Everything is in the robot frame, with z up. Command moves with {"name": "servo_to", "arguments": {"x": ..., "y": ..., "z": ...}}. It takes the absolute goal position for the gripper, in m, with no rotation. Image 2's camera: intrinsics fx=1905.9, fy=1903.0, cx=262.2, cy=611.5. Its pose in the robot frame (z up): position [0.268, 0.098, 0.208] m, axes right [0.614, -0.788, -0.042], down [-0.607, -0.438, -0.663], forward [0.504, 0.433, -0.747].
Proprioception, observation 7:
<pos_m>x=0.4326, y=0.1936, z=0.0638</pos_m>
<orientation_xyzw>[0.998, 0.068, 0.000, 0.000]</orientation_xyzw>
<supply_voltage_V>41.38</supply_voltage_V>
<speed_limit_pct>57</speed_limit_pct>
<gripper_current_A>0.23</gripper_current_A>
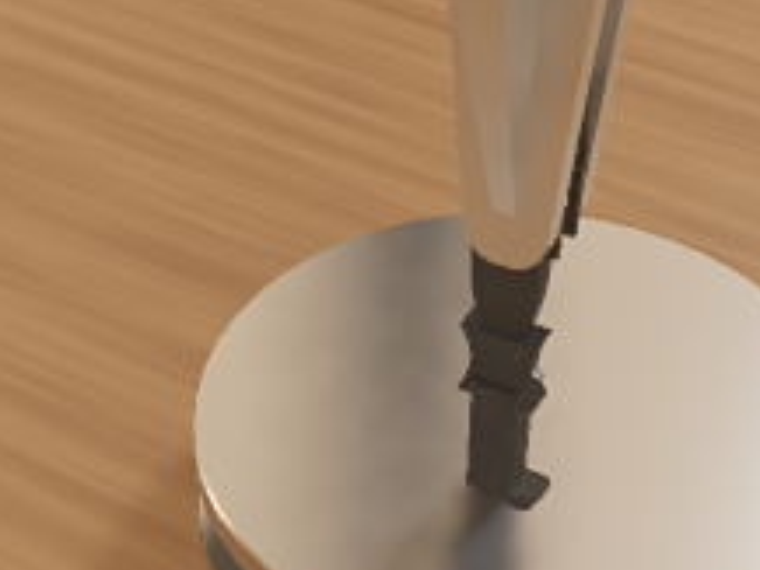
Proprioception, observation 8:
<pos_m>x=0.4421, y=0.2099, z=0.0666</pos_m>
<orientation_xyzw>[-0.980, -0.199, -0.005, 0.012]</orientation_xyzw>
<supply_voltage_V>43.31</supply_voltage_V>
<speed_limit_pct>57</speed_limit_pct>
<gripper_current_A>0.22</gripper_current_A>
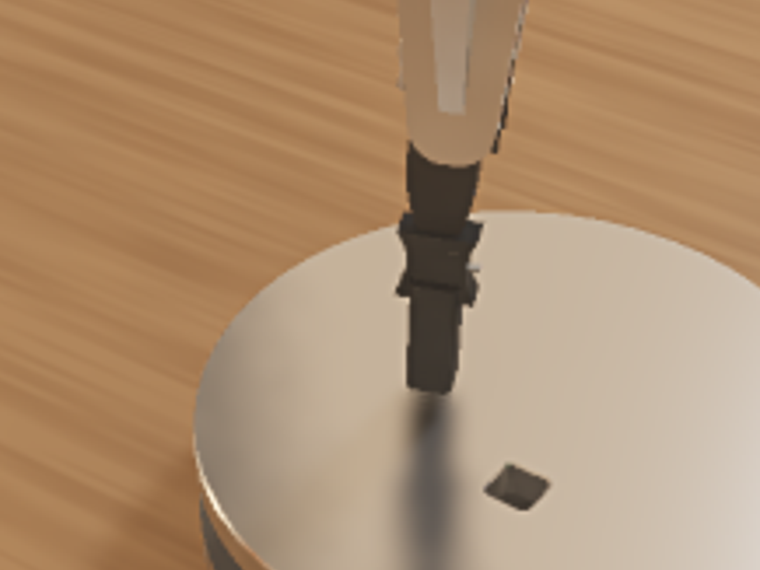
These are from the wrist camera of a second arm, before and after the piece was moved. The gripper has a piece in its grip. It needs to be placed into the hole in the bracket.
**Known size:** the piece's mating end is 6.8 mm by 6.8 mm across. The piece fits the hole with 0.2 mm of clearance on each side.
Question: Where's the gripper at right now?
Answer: x=0.4421, y=0.2099, z=0.0666
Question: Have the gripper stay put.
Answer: {"name": "servo_to", "arguments": {"x": 0.4421, "y": 0.2099, "z": 0.0666}}
